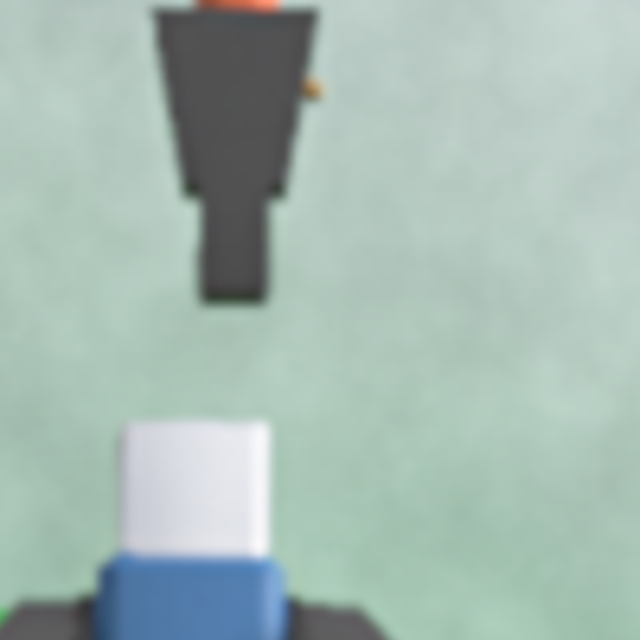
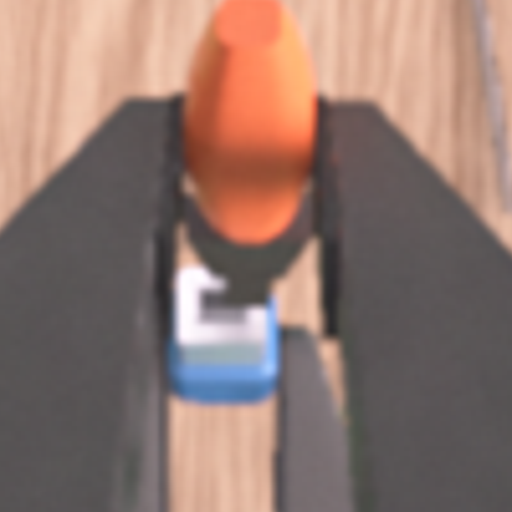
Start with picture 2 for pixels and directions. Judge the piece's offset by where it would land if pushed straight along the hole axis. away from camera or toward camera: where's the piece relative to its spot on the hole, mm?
toward camera, 1.9 mm
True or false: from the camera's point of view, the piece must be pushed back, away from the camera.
True
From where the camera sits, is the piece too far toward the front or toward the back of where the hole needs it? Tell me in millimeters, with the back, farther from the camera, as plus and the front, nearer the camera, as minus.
-1.9 mm
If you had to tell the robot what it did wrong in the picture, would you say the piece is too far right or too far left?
I'd say it's too far right.
